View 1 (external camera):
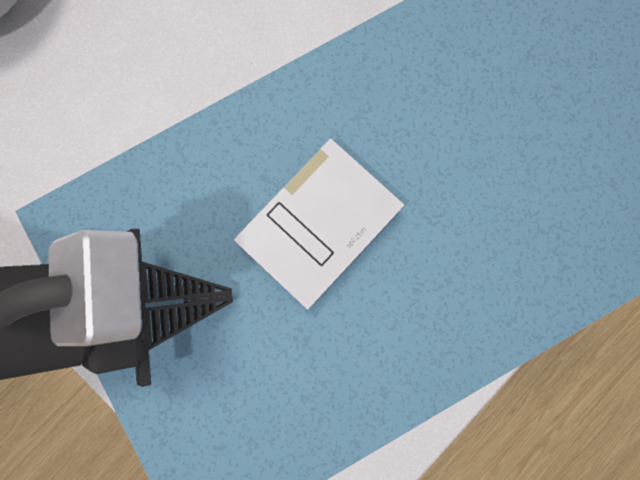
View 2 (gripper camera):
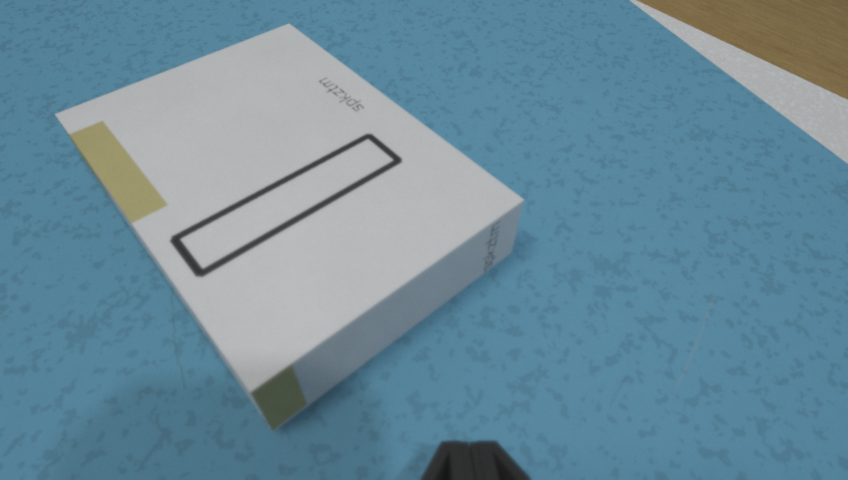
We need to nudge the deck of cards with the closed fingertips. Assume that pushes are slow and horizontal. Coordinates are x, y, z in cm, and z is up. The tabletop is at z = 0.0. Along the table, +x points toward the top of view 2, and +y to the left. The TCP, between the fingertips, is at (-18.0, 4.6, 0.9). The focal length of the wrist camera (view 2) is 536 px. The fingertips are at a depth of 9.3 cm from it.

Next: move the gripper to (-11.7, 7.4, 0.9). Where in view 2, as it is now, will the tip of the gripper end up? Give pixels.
(339, 194)

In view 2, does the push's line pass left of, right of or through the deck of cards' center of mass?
Right of it

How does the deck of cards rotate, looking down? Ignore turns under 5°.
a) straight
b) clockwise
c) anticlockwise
c

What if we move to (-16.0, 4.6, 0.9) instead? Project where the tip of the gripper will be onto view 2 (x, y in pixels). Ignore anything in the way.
(463, 352)

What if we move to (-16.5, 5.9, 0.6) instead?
(396, 383)
